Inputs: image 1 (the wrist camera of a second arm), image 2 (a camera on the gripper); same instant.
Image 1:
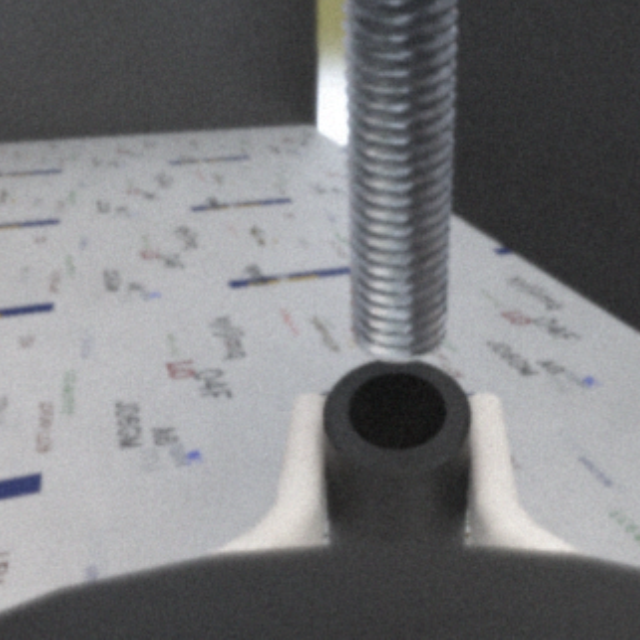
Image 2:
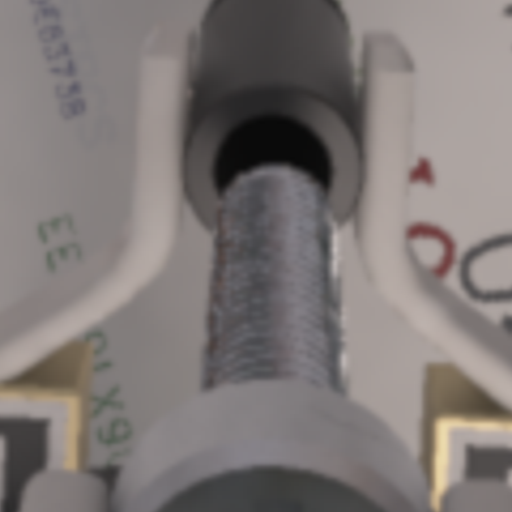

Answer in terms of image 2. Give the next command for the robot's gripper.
It's lined up and straight, so slide it straight in.
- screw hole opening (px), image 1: [397, 409]
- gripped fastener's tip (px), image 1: [399, 330]
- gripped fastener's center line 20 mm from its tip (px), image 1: [399, 163]
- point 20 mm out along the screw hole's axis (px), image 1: [397, 258]
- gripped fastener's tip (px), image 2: [275, 222]
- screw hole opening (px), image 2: [272, 171]
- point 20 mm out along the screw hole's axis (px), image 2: [271, 272]
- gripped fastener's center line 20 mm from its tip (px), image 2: [274, 339]
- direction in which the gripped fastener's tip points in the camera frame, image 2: [0.03, -0.17, 0.99]
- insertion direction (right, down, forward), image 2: [0.03, -0.17, 0.99]
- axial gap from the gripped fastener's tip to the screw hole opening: 11 mm
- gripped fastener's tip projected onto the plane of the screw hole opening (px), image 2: [275, 171]
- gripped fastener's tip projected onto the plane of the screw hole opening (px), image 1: [399, 408]
